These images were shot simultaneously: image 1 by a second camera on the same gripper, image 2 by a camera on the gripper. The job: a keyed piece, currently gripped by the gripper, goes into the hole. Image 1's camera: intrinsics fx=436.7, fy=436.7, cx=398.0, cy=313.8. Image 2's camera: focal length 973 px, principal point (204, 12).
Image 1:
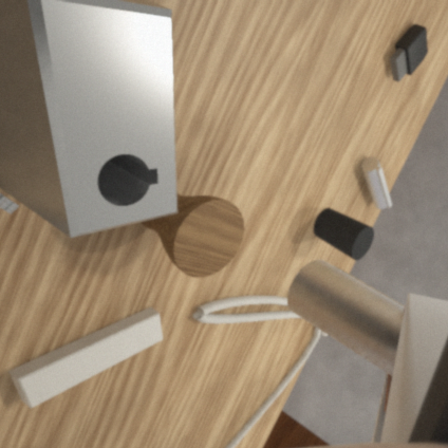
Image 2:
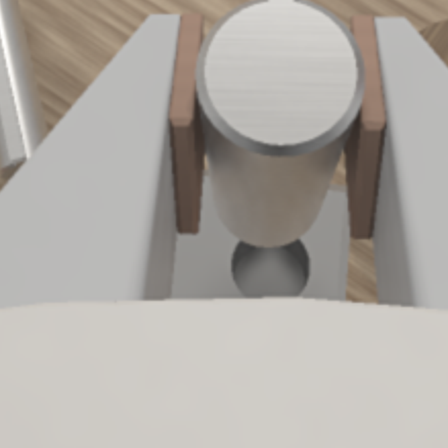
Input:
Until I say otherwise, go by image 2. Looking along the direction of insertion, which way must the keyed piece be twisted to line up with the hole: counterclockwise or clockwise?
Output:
clockwise
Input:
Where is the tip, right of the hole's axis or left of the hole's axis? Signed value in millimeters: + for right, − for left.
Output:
-1
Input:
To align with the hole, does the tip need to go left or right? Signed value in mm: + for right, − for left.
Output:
1
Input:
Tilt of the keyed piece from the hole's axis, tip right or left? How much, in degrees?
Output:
left, 0.7°
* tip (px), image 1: (306, 284)
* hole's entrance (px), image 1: (125, 180)
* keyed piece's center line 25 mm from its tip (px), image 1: (394, 339)
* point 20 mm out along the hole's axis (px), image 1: (173, 209)
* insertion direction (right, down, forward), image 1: [-0.83, -0.48, 0.30]
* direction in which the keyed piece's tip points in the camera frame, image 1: [-0.82, -0.49, 0.29]
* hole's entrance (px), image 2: (270, 265)
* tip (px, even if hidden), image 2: (267, 192)
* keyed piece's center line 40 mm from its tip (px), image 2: (277, 98)
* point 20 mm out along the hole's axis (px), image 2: (272, 249)
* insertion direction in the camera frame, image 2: [0.05, 0.38, 0.92]
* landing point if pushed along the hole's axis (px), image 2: (263, 265)
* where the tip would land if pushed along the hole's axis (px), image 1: (124, 176)
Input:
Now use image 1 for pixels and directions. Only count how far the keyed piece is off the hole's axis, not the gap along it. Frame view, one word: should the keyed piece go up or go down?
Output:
down
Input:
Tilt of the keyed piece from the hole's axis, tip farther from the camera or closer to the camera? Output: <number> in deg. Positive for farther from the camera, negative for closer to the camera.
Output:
-0.5
